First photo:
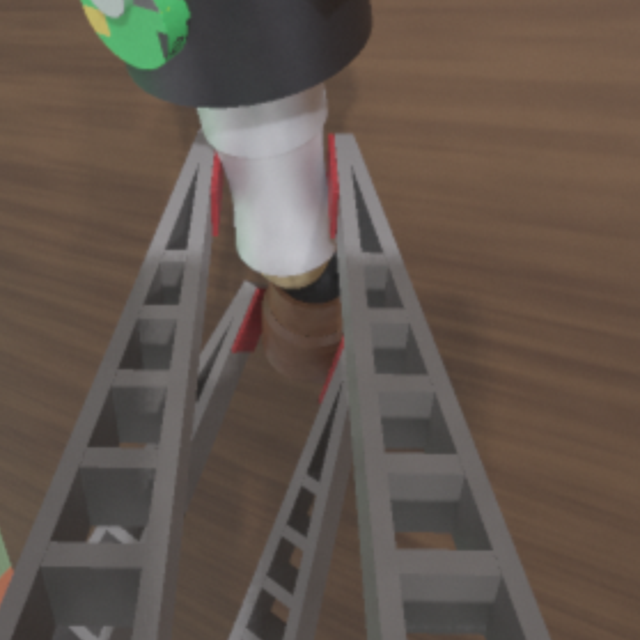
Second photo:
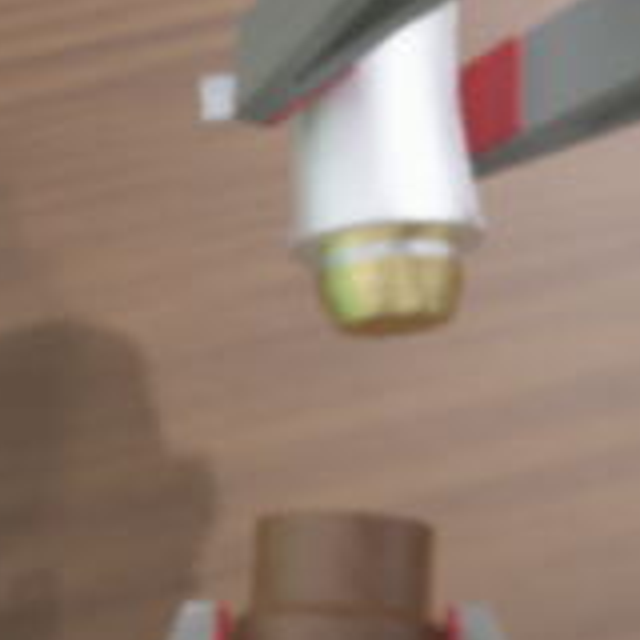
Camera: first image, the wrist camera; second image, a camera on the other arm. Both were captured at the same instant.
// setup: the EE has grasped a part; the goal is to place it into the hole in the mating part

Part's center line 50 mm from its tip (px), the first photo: (249, 39)
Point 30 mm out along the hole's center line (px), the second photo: (360, 249)
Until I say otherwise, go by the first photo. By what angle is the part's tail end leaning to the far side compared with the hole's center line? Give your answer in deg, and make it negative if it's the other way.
0
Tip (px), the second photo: (393, 324)
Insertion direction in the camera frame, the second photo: [-0.06, 0.97, -0.23]
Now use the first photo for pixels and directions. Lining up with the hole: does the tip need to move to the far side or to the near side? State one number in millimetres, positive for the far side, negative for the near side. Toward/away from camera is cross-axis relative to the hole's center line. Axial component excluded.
13
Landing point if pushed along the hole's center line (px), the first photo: (292, 325)
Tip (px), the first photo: (294, 263)
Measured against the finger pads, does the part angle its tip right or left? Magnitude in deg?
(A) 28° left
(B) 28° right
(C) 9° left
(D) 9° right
D
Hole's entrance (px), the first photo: (313, 272)
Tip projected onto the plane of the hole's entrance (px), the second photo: (385, 506)
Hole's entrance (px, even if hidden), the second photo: (345, 525)
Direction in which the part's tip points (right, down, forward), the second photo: [0.09, 0.98, -0.16]
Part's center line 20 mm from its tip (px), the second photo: (374, 127)
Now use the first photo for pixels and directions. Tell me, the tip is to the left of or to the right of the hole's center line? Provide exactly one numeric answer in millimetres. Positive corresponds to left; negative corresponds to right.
4
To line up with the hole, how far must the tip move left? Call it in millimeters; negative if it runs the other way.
-4
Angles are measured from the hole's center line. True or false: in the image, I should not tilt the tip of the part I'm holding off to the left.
False
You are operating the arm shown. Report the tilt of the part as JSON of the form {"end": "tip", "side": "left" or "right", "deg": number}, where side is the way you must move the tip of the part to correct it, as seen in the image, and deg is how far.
{"end": "tip", "side": "left", "deg": 9}
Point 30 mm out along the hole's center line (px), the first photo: (318, 166)
